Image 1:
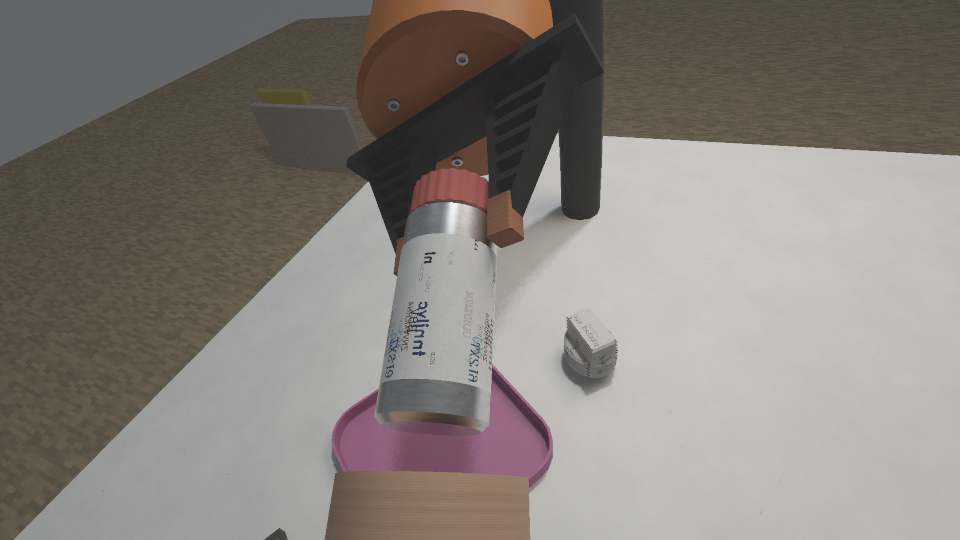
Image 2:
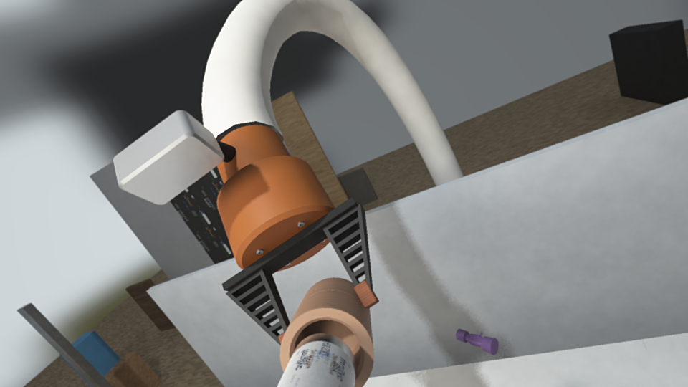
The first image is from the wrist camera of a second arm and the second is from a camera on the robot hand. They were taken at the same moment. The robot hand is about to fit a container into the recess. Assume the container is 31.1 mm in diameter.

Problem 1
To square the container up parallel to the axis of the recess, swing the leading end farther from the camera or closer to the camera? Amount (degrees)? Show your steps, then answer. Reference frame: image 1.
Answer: Leading end at (431, 429)
50 mm back along its center line: (448, 265)
If it were straight, that would be at (442, 266)
The difference has a component of 1.2 px closer to the camera
At about 1.46 px/mm, that's 1.2 / 1.46 = 0.8 mm
Its rear end leans asin(0.8 / 50) = 1° that way, so its leading end points farther from the camera
Answer: Closer, 1 degree

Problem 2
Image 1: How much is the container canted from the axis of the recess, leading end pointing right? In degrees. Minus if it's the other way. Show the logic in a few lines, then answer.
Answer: Leading end at (431, 429)
50 mm back along its center line: (448, 265)
If it were straight, that would be at (442, 266)
The difference has a component of 5.8 px right
At about 3.1 px/mm, that's 5.8 / 3.1 = 1.9 mm
Its rear end leans asin(1.9 / 50) = 2° that way, so its leading end points left
Answer: -2

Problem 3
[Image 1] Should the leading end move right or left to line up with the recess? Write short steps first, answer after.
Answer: Leading end at (431, 429), recess at (433, 476)
Gap along the axis ≈ 11.5 mm
Pushed straight in, it lands at (428, 476)
Its miss has a component of 5.6 px left
Scale that way ≈ 3.87 px/mm
Offset = 5.6 / 3.87 = 1.4 mm
Answer: Right

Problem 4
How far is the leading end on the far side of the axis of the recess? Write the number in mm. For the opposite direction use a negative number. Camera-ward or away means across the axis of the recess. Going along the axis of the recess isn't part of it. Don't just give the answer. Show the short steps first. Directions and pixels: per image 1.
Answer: Image 1: leading end at (431, 429), recess at (433, 476)
Image 2: leading end at (324, 363), recess at (326, 355)
Let g be the gap along the axis, d the offset away from image 1's camera, and s the offset to the right in image 1
s ≈ -1.4 mm
In image 1 it looks 11.6 mm out along the axis: 1.0 g - 0.04 d = 11.6
In image 2 it looks -0.4 mm across the axis (right is positive): 0.8 d - 0.6 s = -0.4
Solving: g = 11.5 mm, d = -1.5 mm
Answer: -1.5
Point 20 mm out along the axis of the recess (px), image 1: (438, 398)
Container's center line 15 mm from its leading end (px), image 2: (318, 382)
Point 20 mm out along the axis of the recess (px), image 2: (322, 377)
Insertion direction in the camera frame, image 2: [0.05, 0.00, 1.00]
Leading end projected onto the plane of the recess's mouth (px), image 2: (326, 351)
